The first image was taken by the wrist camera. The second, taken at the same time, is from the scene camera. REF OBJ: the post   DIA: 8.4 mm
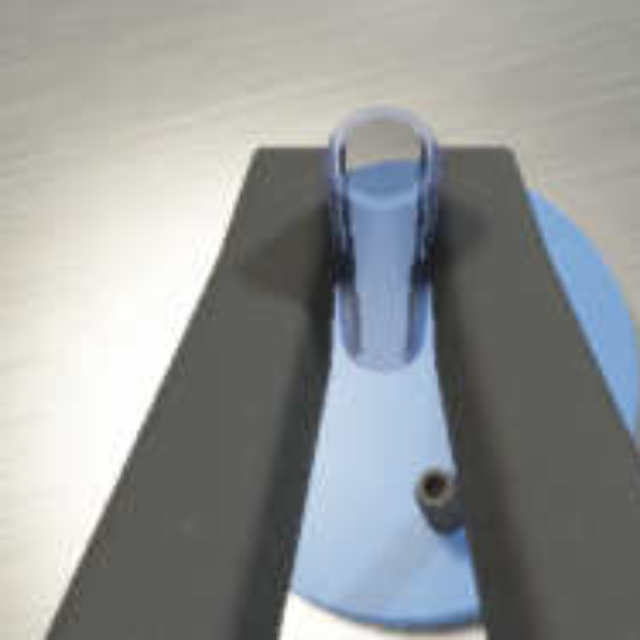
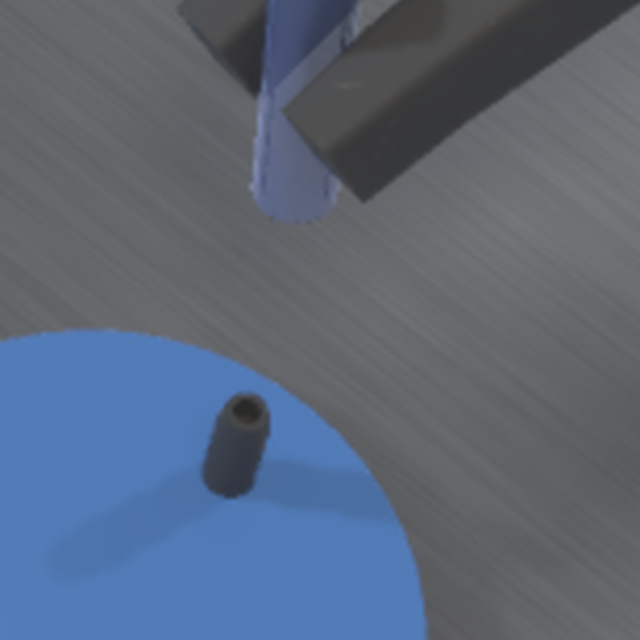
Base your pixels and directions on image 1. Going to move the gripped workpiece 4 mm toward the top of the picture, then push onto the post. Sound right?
No. That move goes the wrong way. Tilt the gripped workpiece's rear end 7.8 degrees to the left, pivoting on its leading end. Shift the gripped workpiece 4 mm toward the bottom of the picture. Then guide it straight on.
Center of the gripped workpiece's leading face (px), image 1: (383, 330)
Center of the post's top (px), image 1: (435, 486)
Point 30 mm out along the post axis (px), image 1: (416, 441)
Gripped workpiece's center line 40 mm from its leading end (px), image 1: (383, 195)
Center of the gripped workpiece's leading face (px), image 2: (294, 190)
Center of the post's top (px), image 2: (247, 411)
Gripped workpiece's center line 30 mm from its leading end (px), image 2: (309, 49)
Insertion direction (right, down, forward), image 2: [-0.09, 0.55, 0.83]
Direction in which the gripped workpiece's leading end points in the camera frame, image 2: [-0.01, 0.64, 0.77]
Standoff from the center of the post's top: 68 mm
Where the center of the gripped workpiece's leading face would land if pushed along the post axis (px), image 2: (224, 426)
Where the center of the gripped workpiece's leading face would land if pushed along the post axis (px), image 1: (434, 461)
